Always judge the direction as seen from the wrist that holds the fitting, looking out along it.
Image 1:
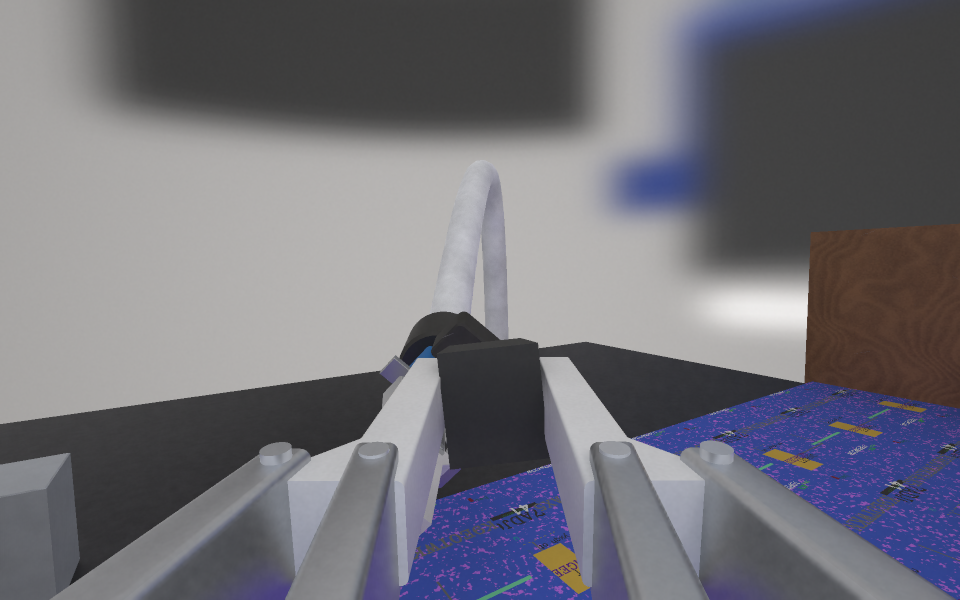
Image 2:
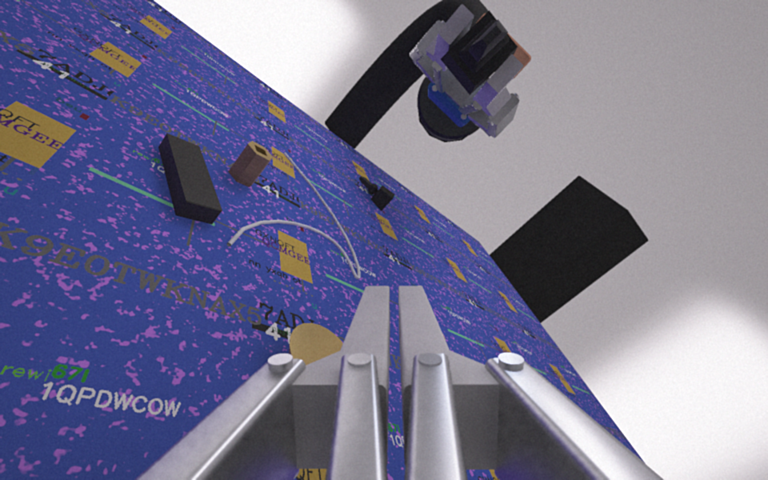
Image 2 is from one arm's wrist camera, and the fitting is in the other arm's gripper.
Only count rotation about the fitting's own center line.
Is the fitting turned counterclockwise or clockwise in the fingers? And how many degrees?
5° counterclockwise
